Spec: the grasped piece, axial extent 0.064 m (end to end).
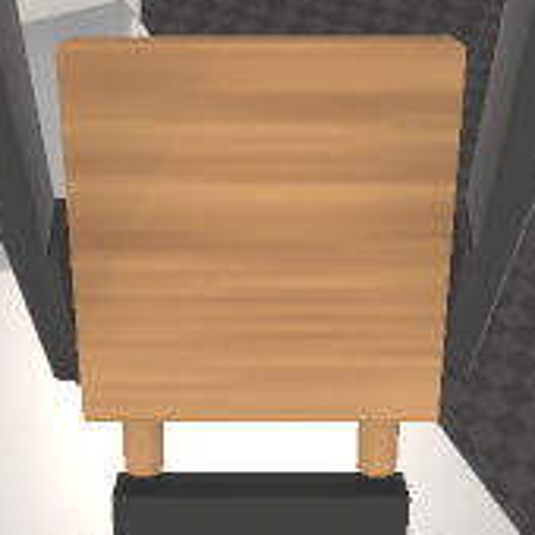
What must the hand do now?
It's lined up and straight, so slide it straight in.
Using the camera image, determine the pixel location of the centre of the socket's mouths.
[260, 484]
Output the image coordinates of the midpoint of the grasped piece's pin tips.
[260, 470]
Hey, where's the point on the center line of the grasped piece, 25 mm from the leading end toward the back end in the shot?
[260, 318]
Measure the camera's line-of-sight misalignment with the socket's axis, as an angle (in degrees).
63
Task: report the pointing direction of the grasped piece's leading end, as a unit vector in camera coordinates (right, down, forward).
[0.00, 0.89, 0.45]
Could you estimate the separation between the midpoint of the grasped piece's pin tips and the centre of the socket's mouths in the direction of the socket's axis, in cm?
0.25
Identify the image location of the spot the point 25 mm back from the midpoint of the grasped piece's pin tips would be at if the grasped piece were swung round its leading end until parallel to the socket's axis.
[260, 318]
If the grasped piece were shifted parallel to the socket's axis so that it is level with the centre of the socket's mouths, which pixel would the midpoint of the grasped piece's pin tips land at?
[260, 484]
